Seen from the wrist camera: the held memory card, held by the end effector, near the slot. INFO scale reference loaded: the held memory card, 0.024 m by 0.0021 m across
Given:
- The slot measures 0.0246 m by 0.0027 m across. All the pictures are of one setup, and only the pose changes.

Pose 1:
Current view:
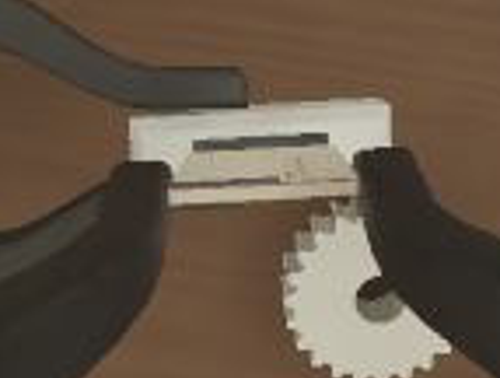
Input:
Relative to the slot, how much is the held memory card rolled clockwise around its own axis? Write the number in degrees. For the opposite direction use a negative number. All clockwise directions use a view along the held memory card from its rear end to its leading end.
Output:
0

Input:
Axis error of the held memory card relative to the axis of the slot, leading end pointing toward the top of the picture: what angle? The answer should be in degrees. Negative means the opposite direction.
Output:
0

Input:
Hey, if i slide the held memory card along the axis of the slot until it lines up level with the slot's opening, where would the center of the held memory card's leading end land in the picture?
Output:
(260, 143)

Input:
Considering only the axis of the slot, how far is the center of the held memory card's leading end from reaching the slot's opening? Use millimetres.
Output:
Unclear from nearly end-on: roughly 4 to 19 mm. A side view would settle it.

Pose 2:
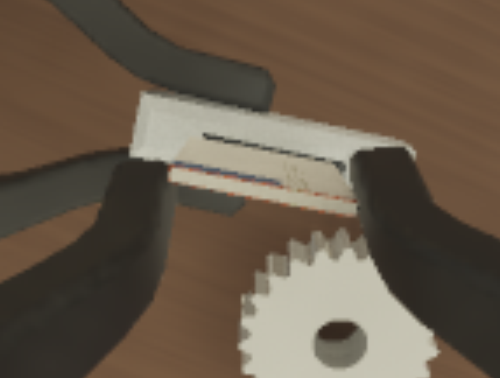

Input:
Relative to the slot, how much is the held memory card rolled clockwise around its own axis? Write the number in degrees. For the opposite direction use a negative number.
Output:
-1

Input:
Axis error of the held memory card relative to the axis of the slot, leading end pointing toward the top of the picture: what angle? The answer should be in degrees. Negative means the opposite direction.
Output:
0

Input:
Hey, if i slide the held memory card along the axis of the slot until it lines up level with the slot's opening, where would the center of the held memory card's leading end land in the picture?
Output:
(261, 153)

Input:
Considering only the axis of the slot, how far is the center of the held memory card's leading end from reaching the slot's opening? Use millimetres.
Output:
Unclear from nearly end-on: roughly 0 to 8 mm. A side view would settle it.

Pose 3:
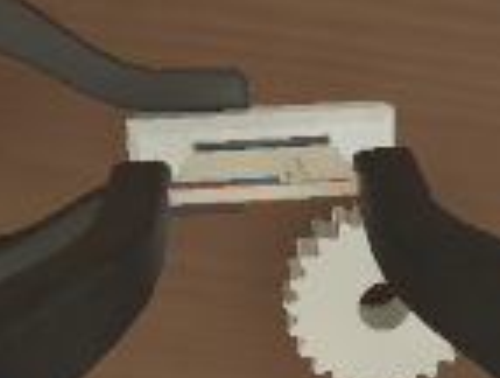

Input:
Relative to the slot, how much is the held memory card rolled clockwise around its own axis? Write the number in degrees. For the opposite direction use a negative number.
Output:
0

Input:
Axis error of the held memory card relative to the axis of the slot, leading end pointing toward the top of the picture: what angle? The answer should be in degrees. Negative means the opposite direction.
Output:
0

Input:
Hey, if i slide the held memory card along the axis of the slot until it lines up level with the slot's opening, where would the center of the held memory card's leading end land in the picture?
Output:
(261, 146)

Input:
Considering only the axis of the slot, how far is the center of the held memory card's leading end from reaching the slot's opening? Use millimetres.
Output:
Unclear from nearly end-on: roughly 1 to 16 mm. A side view would settle it.

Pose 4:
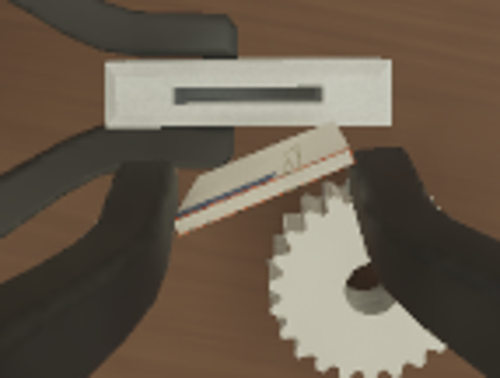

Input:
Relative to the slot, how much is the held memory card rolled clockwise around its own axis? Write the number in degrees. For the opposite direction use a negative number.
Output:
-23

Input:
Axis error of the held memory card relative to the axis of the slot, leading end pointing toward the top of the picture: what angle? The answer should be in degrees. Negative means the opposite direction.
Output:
0

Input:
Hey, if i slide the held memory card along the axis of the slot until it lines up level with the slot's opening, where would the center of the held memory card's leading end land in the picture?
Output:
(268, 153)

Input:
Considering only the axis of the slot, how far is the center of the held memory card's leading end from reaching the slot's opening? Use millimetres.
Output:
Unclear from nearly end-on: roughly 0 to 6 mm. A side view would settle it.

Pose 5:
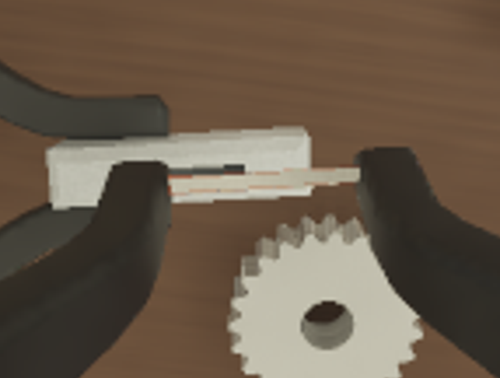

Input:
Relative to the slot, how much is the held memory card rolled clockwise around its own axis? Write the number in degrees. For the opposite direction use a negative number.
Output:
0

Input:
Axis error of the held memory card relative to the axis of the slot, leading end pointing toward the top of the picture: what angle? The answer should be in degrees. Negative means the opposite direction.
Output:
-11

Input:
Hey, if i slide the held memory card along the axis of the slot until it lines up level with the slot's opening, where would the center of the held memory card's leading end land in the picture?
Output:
(252, 172)

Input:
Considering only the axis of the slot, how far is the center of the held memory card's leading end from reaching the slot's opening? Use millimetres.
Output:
Unclear from nearly end-on: roughly 2 to 17 mm. A side view would settle it.

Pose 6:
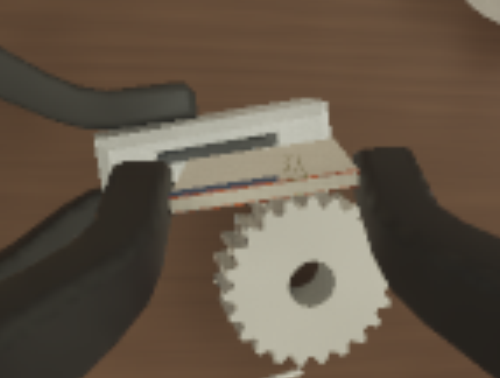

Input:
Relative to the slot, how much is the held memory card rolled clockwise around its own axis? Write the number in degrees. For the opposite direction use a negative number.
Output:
-1

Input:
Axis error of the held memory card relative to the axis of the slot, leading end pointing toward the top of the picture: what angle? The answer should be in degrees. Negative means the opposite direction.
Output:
1

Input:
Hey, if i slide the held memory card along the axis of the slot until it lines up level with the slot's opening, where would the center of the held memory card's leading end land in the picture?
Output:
(230, 136)

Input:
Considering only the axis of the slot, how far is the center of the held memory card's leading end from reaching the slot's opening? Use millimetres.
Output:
Unclear from nearly end-on: roughly 18 to 35 mm. A side view would settle it.

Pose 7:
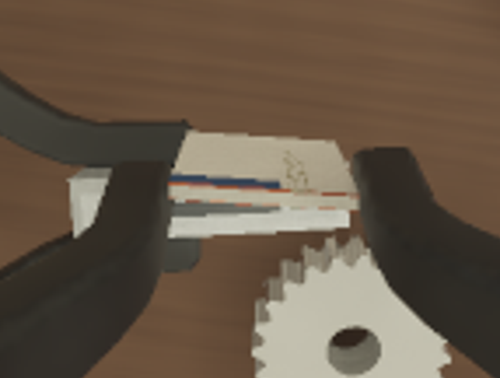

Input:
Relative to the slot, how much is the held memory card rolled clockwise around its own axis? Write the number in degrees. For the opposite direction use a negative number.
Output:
7

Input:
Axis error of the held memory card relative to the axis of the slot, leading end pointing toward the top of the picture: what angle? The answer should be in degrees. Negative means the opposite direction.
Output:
5

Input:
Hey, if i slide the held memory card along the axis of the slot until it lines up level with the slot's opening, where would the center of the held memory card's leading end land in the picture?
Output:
(261, 141)

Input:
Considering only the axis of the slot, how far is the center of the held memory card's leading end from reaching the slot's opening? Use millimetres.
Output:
Unclear from nearly end-on: roughly 0 to 7 mm. A side view would settle it.

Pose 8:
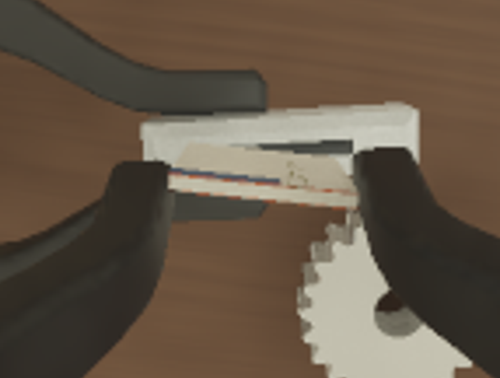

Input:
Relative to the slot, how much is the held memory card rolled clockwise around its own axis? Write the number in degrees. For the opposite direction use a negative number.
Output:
9

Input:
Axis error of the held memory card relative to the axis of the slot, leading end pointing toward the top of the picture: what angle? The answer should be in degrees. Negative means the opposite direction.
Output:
0

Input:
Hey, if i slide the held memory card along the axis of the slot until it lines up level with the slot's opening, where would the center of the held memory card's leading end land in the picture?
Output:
(261, 151)

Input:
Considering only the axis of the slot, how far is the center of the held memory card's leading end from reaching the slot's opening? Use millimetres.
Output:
Unclear from nearly end-on: roughly 0 to 11 mm. A side view would settle it.
